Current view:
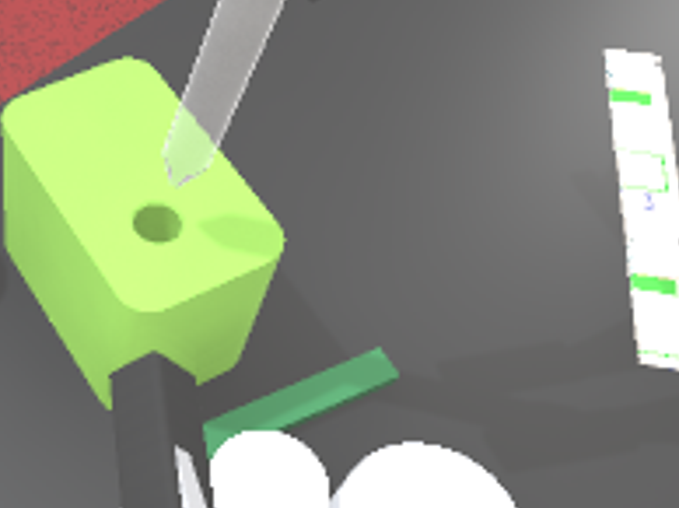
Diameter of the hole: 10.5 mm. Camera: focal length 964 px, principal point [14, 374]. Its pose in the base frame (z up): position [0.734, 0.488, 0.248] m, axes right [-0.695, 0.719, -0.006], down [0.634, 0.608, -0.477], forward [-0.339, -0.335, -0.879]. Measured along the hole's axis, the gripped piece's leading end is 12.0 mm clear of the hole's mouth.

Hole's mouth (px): [158, 221]
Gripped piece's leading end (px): [175, 182]
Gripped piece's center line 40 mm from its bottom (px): [235, 38]
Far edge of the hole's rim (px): [162, 202]
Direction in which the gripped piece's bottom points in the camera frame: [-0.10, 0.43, 0.90]
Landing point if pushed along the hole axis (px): [168, 218]
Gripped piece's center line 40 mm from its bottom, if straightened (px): [209, 28]
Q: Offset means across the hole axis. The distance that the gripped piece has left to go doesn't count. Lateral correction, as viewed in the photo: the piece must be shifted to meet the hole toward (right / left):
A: Left
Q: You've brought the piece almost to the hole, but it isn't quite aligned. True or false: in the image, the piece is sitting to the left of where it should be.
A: False
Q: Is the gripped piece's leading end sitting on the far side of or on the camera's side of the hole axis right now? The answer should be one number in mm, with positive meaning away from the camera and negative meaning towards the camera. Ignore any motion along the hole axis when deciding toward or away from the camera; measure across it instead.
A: 1
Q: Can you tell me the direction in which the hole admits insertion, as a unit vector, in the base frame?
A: [0.00, 0.00, -1.00]
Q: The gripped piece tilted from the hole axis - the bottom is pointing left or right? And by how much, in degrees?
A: Left, 7 degrees
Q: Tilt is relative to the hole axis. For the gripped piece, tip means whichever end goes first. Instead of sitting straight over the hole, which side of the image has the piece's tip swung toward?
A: Left
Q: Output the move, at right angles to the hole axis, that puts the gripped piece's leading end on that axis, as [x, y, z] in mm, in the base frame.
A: [2.1, -1.1, 0.0]
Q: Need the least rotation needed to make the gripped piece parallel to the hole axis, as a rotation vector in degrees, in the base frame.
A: [7, 2, 0]
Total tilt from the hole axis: 7 degrees
